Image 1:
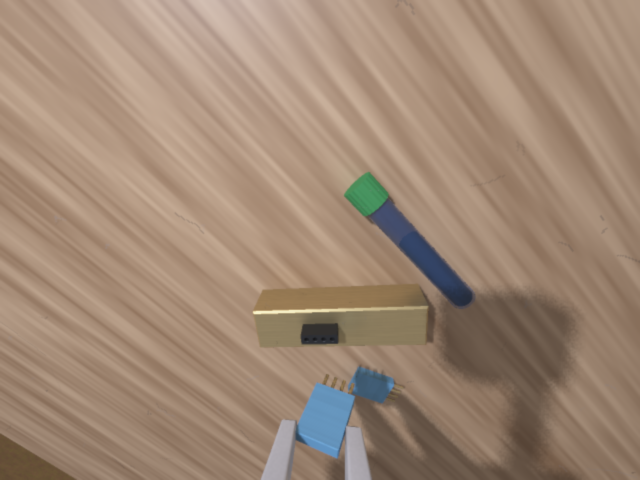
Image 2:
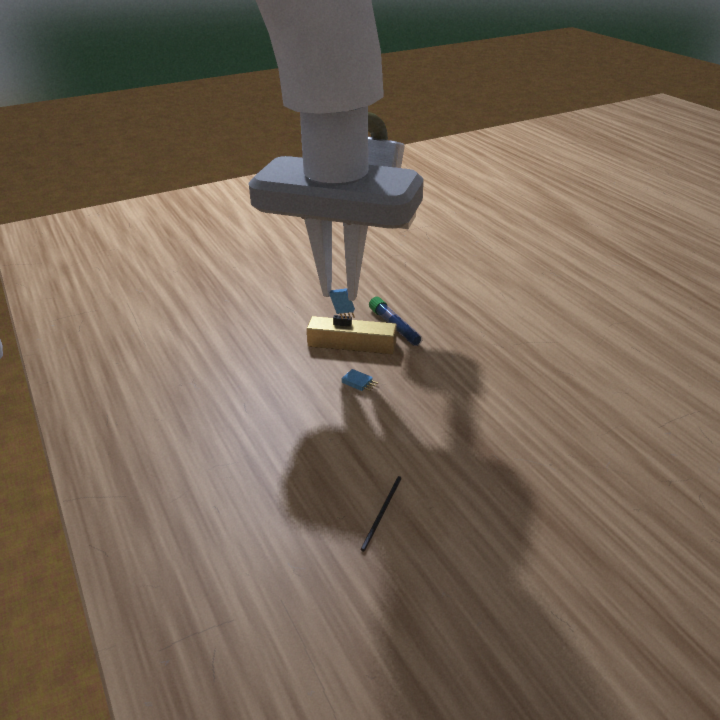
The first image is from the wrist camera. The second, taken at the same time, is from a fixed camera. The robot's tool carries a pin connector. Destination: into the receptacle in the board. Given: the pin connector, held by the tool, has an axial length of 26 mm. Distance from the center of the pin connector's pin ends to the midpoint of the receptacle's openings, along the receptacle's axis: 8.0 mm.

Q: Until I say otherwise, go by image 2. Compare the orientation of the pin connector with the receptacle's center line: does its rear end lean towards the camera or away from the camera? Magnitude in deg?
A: 3 degrees away
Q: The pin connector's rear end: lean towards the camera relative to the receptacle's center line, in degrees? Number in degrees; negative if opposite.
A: -3
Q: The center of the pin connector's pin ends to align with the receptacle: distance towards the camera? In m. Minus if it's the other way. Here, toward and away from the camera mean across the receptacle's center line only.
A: -0.0142
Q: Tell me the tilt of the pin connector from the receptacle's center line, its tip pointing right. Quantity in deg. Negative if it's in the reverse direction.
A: +17
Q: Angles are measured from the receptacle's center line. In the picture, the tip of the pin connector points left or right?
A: right
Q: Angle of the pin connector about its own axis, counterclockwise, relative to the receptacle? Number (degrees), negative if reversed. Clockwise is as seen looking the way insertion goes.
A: -8
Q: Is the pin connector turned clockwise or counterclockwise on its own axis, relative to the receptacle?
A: clockwise
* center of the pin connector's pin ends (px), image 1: (340, 379)
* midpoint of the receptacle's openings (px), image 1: (319, 339)
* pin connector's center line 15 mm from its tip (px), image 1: (327, 413)
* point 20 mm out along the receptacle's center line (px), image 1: (315, 379)
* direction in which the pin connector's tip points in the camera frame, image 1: [0.37, -0.37, 0.85]
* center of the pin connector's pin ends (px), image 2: (348, 318)
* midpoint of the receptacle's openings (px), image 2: (342, 317)
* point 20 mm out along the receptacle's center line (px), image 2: (341, 296)
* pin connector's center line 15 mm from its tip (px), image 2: (342, 302)
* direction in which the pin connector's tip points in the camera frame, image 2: [0.30, 0.79, 0.53]
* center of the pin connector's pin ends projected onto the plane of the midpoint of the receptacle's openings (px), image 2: (348, 326)
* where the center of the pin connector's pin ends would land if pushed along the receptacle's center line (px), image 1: (340, 364)
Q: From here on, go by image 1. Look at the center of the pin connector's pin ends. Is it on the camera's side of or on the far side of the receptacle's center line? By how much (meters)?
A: 0.0119 m to the far side
